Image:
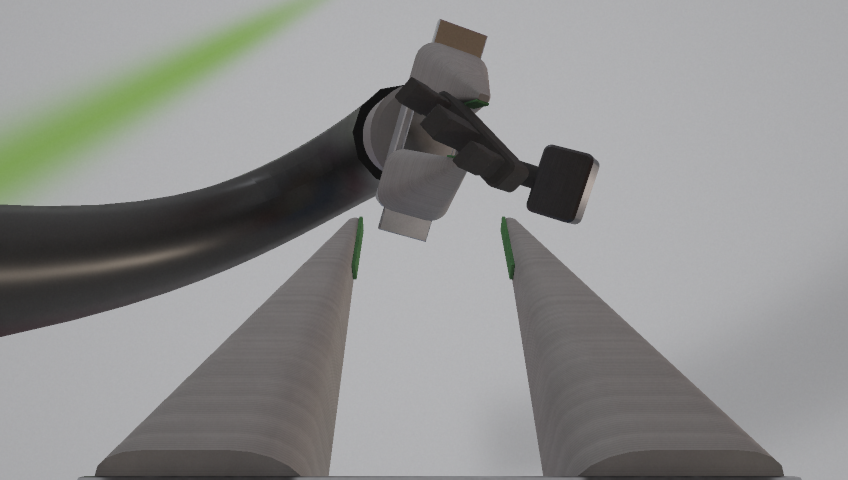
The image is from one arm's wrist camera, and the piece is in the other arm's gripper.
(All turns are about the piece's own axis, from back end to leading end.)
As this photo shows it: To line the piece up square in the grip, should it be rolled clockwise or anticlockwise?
anticlockwise
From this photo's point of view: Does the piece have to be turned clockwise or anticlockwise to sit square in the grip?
anticlockwise
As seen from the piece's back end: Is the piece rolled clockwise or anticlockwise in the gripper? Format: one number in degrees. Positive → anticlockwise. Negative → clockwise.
29
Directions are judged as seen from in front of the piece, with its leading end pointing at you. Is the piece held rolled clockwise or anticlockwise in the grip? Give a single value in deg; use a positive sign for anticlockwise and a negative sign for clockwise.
-29
